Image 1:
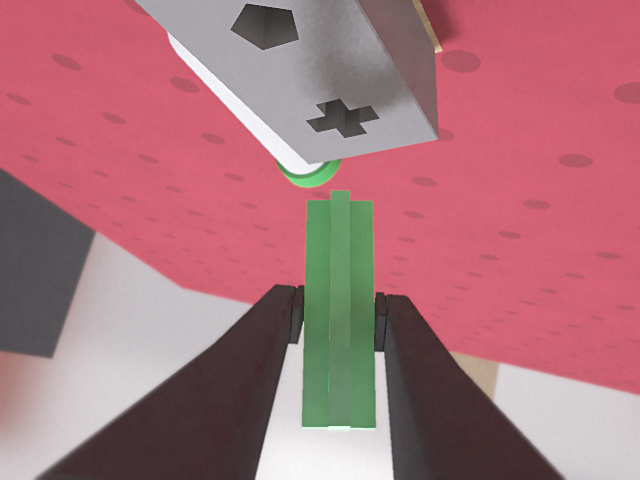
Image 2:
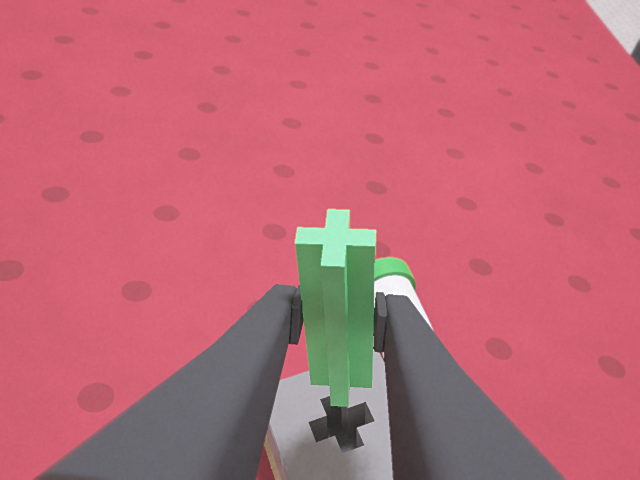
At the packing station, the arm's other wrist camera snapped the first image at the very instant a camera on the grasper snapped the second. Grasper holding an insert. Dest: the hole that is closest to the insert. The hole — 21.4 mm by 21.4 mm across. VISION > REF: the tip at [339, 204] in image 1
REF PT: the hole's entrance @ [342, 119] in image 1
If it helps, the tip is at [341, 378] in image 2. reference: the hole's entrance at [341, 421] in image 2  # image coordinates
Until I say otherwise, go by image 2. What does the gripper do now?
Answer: Roll the insert 26 degrees counterclockwise, as seen from its tail end. Then guide it straight in.
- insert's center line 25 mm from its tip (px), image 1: [339, 287]
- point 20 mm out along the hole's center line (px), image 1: [341, 178]
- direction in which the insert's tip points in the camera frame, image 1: [0.01, -0.94, 0.34]
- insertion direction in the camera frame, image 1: [0.03, -0.94, 0.35]
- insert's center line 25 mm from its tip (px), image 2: [339, 330]
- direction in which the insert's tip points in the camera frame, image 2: [0.05, 0.70, 0.71]
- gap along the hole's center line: 28.4 mm
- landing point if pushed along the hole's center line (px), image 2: [342, 423]
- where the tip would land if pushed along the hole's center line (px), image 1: [341, 118]
